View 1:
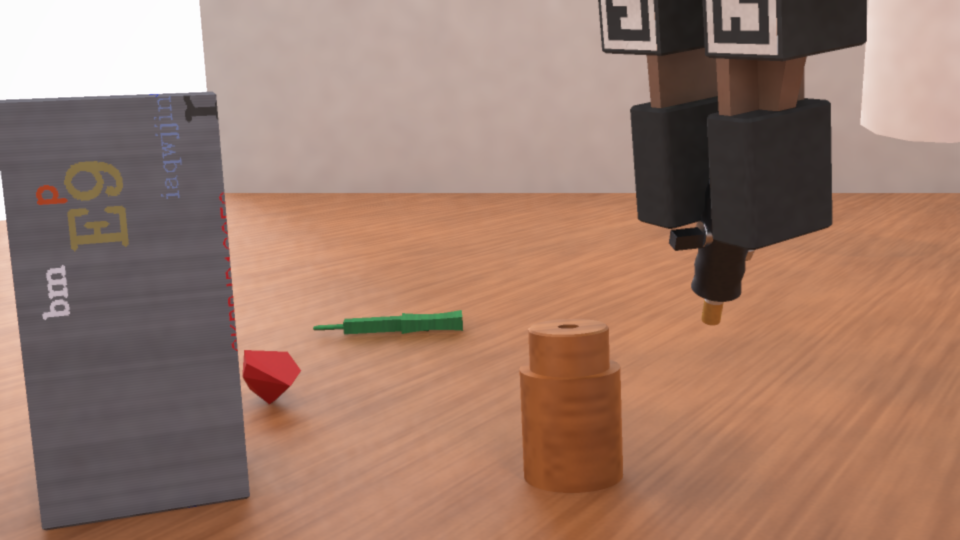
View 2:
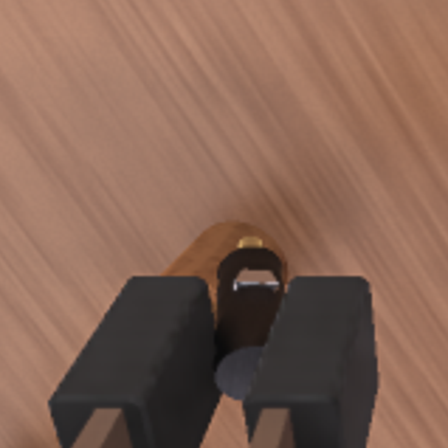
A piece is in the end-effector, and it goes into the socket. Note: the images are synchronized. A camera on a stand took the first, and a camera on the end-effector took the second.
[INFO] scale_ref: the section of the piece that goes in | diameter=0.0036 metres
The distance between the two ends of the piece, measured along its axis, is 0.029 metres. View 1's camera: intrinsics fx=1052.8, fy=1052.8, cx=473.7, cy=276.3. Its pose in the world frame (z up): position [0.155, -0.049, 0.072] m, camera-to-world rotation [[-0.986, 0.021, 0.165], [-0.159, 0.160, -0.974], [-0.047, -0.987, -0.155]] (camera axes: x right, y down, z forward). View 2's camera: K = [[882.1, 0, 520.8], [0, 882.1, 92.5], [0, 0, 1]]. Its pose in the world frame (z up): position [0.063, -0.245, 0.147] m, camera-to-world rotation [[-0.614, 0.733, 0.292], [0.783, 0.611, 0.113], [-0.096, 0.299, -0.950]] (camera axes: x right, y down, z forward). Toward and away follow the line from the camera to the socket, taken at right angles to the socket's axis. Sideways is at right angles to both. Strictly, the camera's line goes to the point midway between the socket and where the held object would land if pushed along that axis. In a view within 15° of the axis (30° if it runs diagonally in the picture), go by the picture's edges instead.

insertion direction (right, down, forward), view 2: [0.10, -0.30, 0.95]
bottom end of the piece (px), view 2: [250, 245]
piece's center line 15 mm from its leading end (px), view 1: [722, 251]
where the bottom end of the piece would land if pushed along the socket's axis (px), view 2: [252, 243]
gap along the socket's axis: 0.8 mm
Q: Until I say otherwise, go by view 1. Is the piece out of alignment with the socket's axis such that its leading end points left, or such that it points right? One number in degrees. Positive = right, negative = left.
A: -7
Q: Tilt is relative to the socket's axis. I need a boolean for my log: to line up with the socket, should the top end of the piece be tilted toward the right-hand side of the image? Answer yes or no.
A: no
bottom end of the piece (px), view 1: [710, 320]
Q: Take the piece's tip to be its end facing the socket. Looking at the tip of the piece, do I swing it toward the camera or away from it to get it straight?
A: Toward
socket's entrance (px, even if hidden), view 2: [165, 357]
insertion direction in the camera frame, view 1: [0.05, 0.99, 0.15]
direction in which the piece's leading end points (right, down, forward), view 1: [-0.02, 0.86, 0.52]
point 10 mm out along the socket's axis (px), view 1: [566, 275]
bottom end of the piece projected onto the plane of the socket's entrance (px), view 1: [710, 324]
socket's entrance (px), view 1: [568, 326]
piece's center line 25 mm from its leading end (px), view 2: [251, 355]
